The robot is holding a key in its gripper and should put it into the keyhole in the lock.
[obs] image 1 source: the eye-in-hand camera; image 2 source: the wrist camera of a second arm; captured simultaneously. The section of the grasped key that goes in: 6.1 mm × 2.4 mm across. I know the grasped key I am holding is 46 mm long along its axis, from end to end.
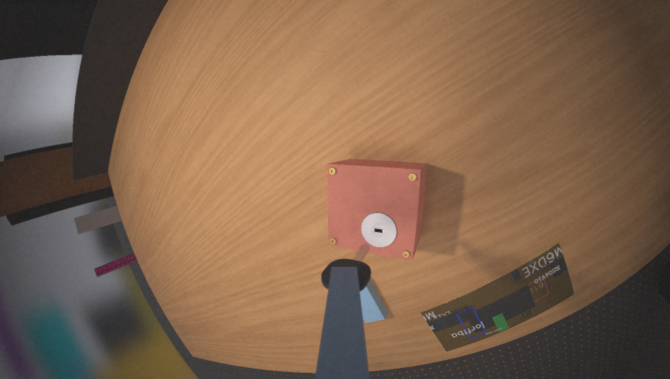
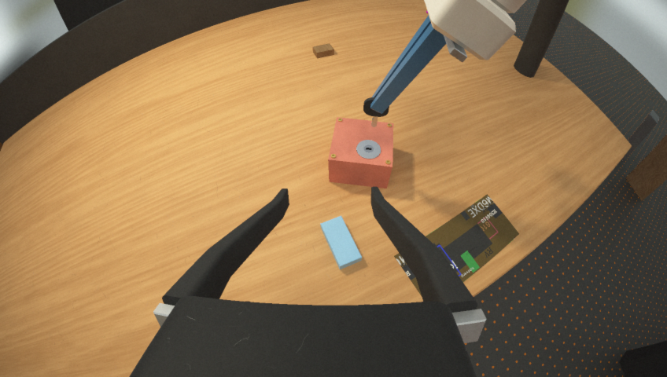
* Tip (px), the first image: (366, 245)
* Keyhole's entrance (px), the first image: (378, 230)
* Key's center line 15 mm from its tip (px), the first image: (358, 257)
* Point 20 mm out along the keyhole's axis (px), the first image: (370, 240)
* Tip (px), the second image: (373, 126)
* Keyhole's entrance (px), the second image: (368, 148)
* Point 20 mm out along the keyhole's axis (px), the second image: (370, 137)
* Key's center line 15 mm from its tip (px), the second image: (374, 118)
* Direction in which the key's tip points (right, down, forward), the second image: [0.04, 0.41, 0.91]
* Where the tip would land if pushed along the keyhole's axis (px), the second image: (370, 147)
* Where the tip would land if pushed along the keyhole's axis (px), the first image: (381, 227)
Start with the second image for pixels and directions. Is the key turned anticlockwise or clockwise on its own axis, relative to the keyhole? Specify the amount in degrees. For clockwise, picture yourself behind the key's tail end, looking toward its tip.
Unclear from this view: somewhere between 18° clockwise and 15° anticlockwise. A closer look or another angle would help.
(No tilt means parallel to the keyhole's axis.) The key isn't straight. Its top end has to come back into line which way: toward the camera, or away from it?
away
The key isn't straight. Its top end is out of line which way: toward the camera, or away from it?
toward
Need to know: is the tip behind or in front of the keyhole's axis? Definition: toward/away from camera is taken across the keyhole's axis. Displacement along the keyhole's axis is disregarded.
Behind
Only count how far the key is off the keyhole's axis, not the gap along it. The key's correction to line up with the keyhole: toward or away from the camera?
Toward
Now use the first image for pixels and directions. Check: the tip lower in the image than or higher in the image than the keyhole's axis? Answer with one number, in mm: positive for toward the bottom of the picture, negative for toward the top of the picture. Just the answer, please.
-3
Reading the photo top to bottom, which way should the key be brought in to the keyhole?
Toward the bottom
